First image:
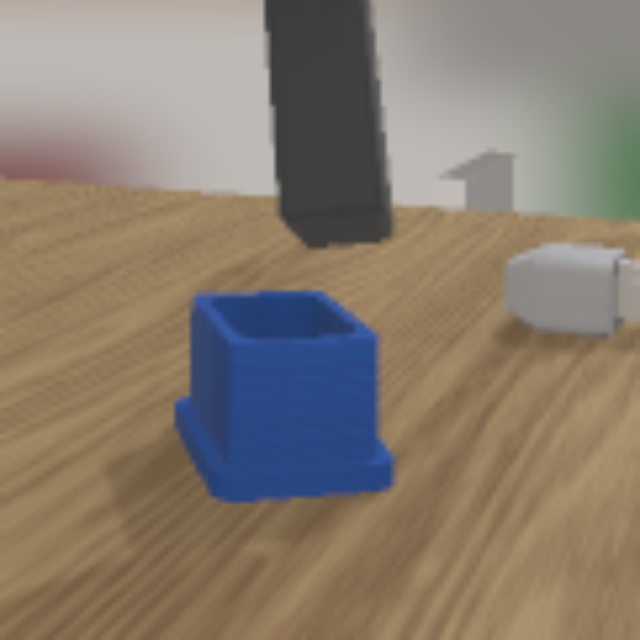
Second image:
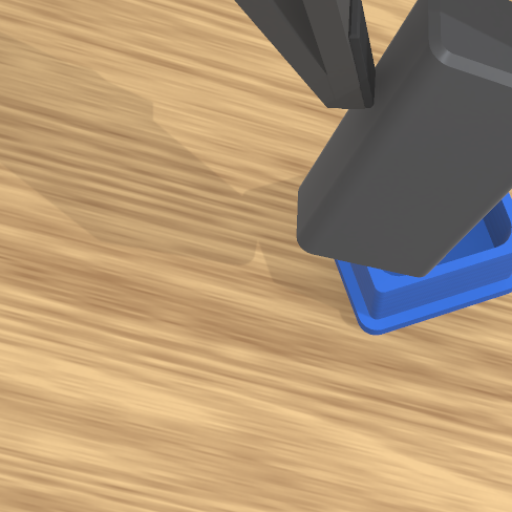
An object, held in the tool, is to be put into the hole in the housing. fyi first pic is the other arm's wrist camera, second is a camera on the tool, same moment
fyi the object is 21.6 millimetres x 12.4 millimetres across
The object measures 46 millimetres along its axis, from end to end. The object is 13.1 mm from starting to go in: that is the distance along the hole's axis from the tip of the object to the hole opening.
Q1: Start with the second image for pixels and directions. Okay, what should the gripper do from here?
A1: Swing the object's top 17° left and 11° closer to the camera, pivoting on its tip. Turn it 22° counterclockwise, as seen from its top. Shift the object 0.0110 m right and 0.0112 m farther from the camera. Then guide it straight in.
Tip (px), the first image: (340, 232)
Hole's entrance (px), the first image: (280, 314)
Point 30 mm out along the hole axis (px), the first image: (283, 84)
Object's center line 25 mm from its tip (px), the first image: (323, 36)
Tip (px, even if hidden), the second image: (363, 233)
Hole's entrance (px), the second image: (436, 220)
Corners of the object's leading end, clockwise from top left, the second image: (302, 188), (420, 218), (421, 276), (300, 249)
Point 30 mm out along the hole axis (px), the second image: (463, 132)
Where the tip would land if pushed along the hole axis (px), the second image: (358, 264)
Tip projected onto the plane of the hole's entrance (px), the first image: (338, 342)
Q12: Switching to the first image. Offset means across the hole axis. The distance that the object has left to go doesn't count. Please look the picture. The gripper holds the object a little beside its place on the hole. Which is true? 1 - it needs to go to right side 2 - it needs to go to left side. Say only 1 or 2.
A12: 2
